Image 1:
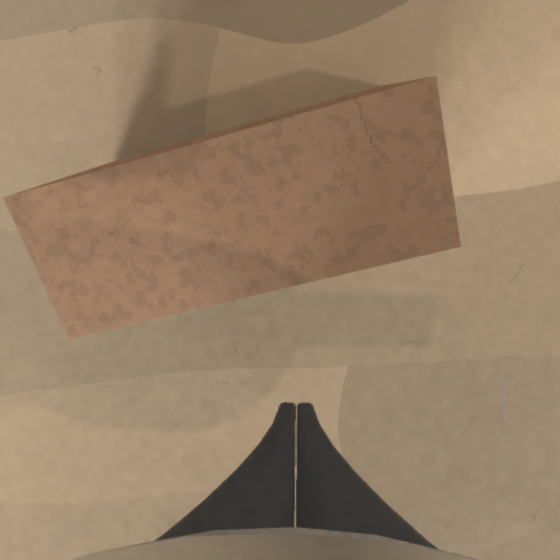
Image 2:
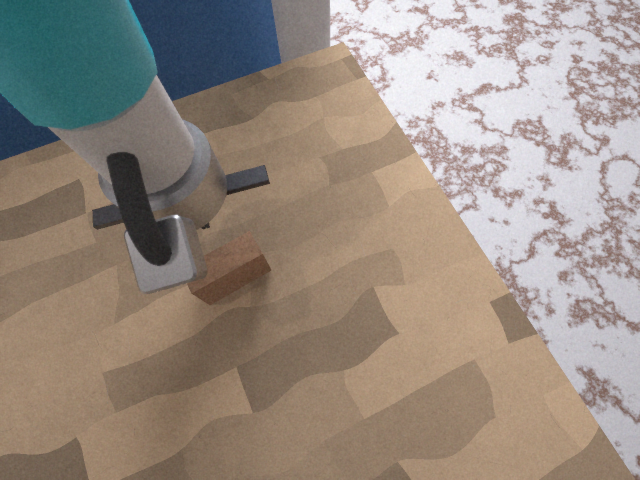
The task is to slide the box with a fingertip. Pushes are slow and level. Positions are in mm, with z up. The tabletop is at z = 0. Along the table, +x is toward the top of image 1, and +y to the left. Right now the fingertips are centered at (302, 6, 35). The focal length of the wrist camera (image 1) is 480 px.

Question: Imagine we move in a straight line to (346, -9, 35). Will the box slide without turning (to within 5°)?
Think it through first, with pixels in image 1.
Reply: The push goes from (296, 415) to (392, 189).
In image 1, it goes mostly up.
The center of mass is at (247, 194). Projected to the push's height, it's at (240, 207).
The push's line passes right of the center of mass.
Pushing up, right of the center of mass, turns it counterclockwise.
Answer: No
